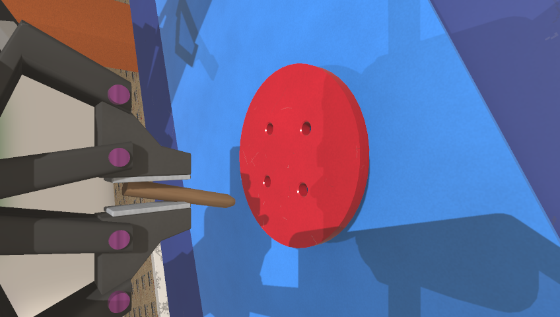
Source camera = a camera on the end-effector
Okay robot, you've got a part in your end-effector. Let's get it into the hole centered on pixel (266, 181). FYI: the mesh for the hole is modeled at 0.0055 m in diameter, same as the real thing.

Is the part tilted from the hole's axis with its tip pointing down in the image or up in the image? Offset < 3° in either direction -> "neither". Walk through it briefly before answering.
Tip at (233, 202)
30 mm back along its center line: (144, 189)
If it were straight, that would be at (140, 211)
The difference has a component of 22.0 px up in the image
At about 3.57 px/mm, that's 22.0 / 3.57 = 6.2 mm
Its back end leans asin(6.2 / 30) = 12° that way, so its tip points down in the image
=> Down
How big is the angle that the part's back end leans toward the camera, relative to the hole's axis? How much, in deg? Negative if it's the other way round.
5
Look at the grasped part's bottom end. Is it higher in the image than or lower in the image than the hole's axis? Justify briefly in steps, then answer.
Tip at (233, 202), hole at (266, 181)
Gap along the axis ≈ 30.0 mm
Pushed straight in, it lands at (297, 195)
Its miss has a component of 16.1 px down in the image
Scale that way ≈ 2.28 px/mm
Offset = 16.1 / 2.28 = 7.1 mm
=> Lower
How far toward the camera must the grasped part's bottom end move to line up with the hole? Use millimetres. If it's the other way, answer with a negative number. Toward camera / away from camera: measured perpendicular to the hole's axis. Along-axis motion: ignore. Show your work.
Tip at (233, 202), hole at (266, 181)
Gap along the axis ≈ 30.0 mm
Pushed straight in, it lands at (297, 195)
Its miss has a component of 29.9 px toward the camera
Scale that way ≈ 1.4 px/mm
Offset = 29.9 / 1.4 = 21.4 mm
=> -21.4
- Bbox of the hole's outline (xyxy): [263, 175, 270, 187]
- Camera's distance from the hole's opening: 13.8 cm
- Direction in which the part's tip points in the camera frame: [0.73, 0.21, 0.65]
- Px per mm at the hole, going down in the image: 2.1
